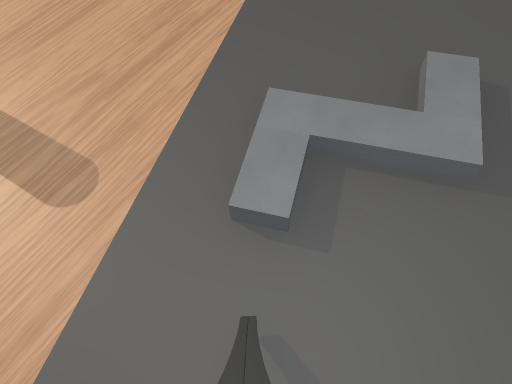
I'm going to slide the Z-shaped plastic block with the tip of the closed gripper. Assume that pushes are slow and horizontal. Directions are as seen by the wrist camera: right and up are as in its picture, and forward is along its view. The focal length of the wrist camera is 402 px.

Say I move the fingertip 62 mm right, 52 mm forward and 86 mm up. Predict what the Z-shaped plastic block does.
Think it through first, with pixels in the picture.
The push goes from (248, 319) to (367, 127).
In the picture, it goes mostly up.
The center of mass is at (364, 132).
The push's line passes through the center of mass.
Pushing up, through the center of mass, slides it with almost no turn.
Answer: It slides along with almost no turn.

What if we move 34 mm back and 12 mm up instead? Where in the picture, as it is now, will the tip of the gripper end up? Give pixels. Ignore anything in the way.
(246, 315)

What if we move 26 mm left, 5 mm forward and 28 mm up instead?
(187, 249)

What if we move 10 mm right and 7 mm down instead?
(274, 337)
